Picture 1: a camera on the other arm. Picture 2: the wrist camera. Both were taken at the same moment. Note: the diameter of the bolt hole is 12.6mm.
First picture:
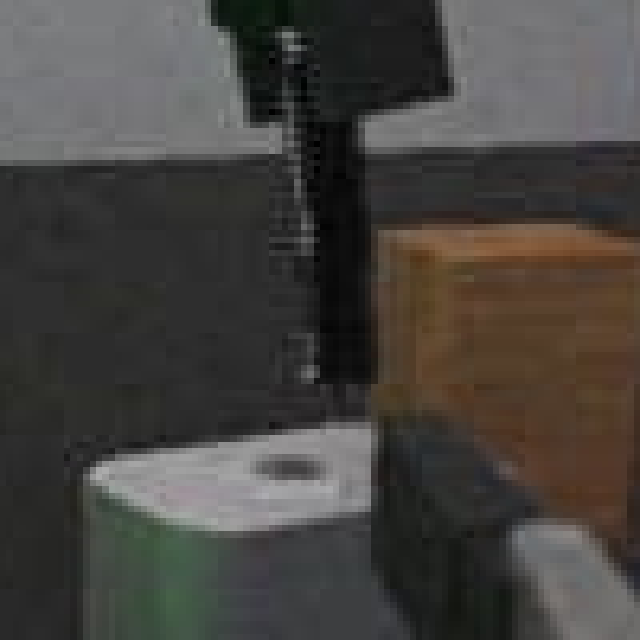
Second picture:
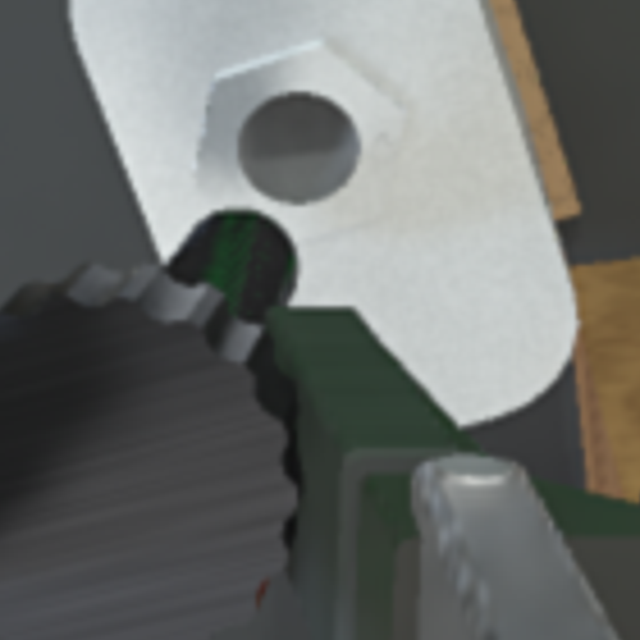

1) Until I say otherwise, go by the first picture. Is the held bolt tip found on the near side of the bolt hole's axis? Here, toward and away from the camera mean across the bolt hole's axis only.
yes

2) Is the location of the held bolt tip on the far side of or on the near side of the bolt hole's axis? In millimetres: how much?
3 mm to the near side

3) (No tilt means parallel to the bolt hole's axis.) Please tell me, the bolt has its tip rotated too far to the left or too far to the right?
Too far to the right.

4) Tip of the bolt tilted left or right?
Right

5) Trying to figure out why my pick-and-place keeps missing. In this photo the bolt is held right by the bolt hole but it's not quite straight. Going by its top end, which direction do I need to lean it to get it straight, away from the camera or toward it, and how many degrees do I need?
Away from the camera, 11.7°

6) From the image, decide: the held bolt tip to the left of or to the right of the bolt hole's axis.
right
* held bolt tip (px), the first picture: (342, 378)
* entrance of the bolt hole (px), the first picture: (289, 468)
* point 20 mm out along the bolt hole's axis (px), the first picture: (296, 344)
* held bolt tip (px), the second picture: (241, 264)
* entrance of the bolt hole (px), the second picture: (298, 148)
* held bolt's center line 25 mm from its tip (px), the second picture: (197, 331)
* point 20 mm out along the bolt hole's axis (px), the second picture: (301, 229)
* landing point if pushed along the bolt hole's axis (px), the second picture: (242, 199)
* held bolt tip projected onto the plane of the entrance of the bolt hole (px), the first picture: (335, 477)
